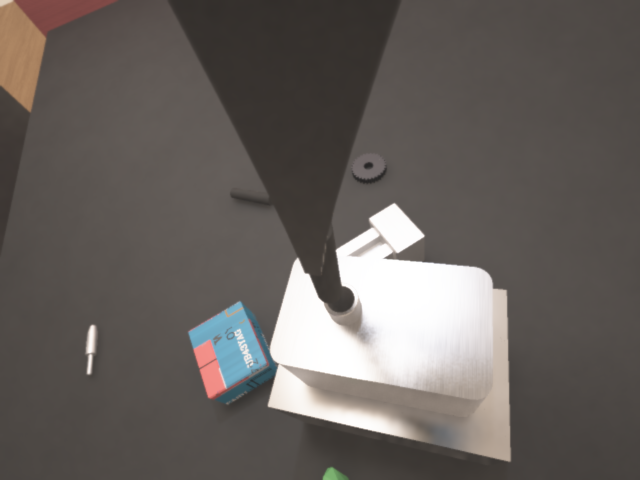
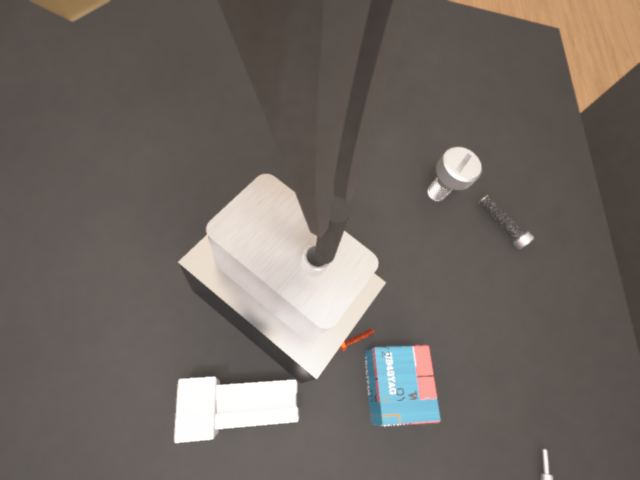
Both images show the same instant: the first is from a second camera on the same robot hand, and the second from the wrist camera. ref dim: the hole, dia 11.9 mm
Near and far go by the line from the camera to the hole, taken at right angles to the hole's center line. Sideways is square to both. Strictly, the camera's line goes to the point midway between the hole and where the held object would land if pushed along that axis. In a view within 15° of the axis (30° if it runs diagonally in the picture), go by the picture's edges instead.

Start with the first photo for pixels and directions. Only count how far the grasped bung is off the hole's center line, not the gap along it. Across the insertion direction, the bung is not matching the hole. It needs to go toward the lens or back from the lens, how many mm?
Toward the lens, 1.6 mm.

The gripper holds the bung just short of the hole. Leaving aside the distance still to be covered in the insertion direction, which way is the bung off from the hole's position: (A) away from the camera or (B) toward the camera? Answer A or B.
A

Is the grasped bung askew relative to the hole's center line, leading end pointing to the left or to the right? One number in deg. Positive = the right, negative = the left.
-5

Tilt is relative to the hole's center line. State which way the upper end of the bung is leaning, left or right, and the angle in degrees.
Right, 5 degrees
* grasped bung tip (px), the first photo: (329, 291)
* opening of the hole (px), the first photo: (340, 298)
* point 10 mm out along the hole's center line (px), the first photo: (335, 288)
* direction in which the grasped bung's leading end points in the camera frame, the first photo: [0.13, 0.52, 0.84]
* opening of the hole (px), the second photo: (317, 256)
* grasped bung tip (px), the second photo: (324, 254)
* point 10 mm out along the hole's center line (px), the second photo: (320, 249)
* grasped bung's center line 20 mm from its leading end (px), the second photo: (329, 237)
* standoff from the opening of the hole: 7.4 mm
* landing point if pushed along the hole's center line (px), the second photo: (322, 259)
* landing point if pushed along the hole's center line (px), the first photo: (333, 298)

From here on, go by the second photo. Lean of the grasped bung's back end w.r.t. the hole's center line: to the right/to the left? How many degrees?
6° left

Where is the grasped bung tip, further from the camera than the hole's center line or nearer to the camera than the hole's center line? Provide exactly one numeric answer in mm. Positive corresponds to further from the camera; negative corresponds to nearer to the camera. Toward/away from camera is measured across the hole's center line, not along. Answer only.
-0.4

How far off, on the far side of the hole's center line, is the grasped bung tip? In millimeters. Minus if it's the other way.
-0.4

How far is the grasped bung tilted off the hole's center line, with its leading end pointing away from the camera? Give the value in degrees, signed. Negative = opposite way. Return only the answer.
0
